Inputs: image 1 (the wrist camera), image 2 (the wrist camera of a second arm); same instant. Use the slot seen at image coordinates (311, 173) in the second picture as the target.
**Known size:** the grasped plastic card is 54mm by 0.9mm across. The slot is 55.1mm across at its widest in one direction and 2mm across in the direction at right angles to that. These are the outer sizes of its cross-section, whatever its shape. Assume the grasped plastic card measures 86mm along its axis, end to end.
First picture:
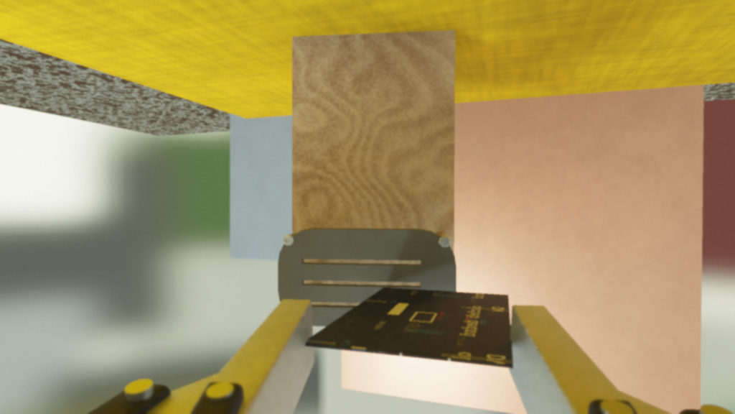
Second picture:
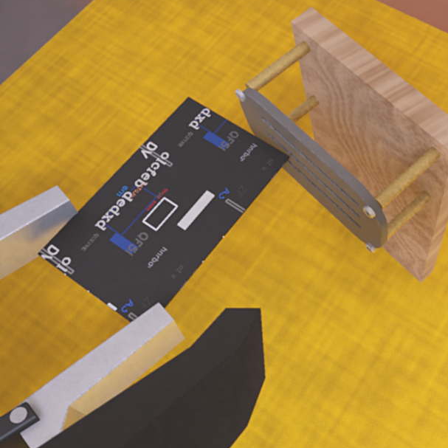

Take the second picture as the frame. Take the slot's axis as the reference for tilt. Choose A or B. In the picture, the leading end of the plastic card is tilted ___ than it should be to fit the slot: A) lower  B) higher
B
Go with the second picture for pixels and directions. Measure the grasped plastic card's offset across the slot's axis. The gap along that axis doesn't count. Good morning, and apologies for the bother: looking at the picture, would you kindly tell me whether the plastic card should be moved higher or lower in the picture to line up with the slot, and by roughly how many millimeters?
Lower, by 32.8 mm
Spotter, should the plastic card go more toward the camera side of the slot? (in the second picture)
Yes
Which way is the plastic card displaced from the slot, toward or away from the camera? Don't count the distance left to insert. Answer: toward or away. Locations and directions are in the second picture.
away
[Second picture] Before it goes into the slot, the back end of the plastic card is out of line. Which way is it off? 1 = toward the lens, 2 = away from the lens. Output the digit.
1
